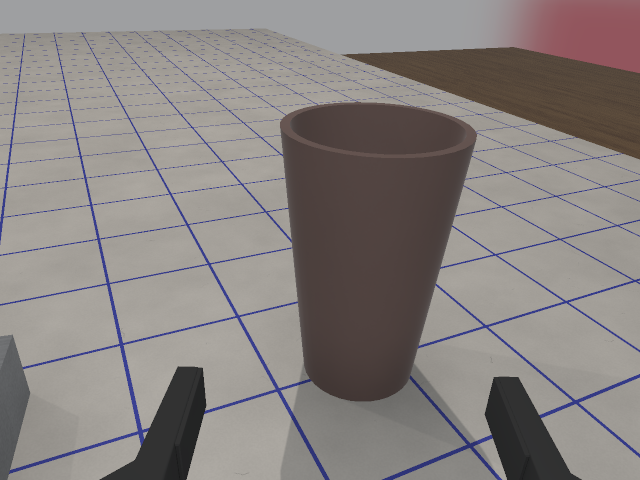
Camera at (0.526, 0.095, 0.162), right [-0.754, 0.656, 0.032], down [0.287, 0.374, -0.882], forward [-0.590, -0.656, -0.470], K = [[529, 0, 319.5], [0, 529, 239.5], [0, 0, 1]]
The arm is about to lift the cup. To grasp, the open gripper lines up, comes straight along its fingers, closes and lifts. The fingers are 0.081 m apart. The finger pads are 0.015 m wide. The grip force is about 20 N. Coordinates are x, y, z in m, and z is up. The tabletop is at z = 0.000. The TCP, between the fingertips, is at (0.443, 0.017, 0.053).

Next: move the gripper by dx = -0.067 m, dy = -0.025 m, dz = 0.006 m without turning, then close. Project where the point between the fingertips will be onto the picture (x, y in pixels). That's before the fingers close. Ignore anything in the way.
(429, 265)

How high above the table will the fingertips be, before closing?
0.059 m

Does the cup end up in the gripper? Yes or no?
No
